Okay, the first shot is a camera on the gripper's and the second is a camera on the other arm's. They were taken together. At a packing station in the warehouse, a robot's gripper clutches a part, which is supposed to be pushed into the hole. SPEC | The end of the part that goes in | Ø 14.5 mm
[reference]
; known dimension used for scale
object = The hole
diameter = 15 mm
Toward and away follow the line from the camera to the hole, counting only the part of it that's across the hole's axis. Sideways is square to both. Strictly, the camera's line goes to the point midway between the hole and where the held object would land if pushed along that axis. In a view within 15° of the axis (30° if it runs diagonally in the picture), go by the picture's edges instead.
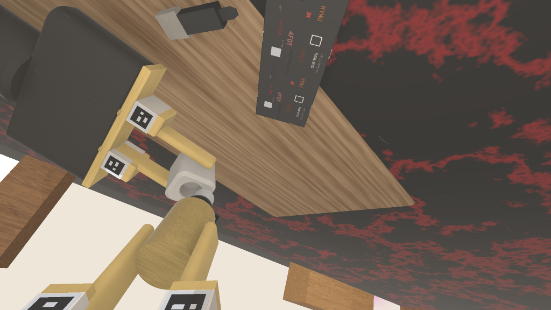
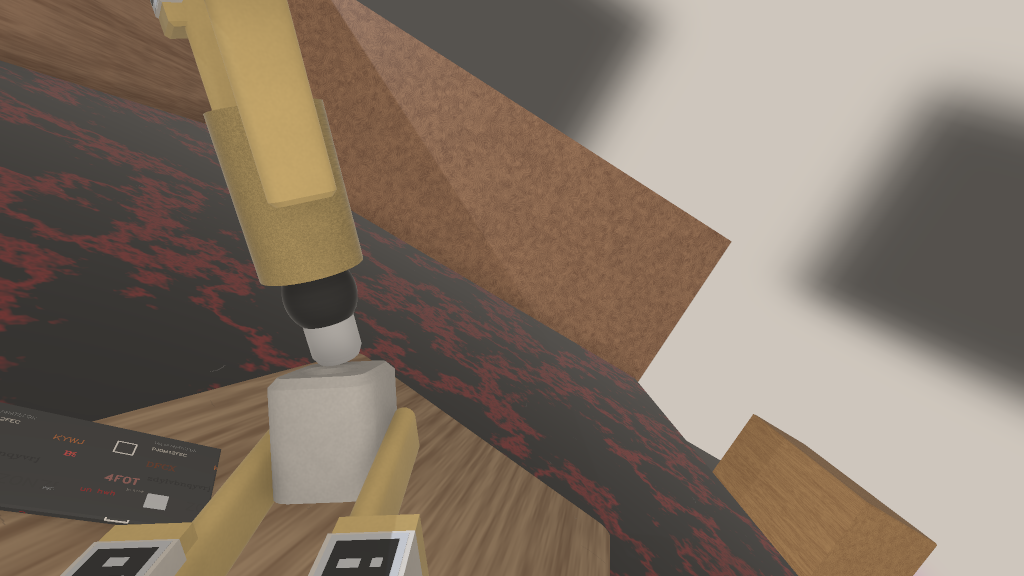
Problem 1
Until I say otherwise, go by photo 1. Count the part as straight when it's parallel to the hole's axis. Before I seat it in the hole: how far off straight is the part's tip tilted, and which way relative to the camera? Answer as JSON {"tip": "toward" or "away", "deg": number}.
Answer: {"tip": "away", "deg": 13}
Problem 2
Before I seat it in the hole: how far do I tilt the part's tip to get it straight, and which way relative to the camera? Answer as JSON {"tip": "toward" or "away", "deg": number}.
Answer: {"tip": "toward", "deg": 13}
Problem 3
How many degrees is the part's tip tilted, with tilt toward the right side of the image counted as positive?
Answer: 15°
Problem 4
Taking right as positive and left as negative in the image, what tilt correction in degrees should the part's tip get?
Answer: -15°
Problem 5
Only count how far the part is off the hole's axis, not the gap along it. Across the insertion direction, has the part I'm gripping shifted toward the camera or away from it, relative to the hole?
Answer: It has shifted away from the camera.
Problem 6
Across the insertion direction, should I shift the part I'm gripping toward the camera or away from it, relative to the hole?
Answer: I should shift it toward the camera.
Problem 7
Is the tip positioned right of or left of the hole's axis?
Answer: Right
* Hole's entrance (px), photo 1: x=190, y=191
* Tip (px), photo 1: x=205, y=196
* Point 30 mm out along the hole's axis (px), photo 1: x=188, y=222
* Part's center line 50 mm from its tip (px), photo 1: x=181, y=238
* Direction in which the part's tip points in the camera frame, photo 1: [0.00, -0.30, 0.95]
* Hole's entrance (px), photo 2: x=330, y=369
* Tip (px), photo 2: x=339, y=356
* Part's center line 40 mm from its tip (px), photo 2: x=301, y=228
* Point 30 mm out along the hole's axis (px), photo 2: x=325, y=263
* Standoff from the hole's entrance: 2 mm
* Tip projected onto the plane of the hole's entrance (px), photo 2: x=339, y=363
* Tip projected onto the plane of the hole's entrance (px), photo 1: x=205, y=194
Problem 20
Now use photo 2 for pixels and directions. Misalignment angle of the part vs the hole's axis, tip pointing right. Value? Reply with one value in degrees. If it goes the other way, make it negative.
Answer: 12
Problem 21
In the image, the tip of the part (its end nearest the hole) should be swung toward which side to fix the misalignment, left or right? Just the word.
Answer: left
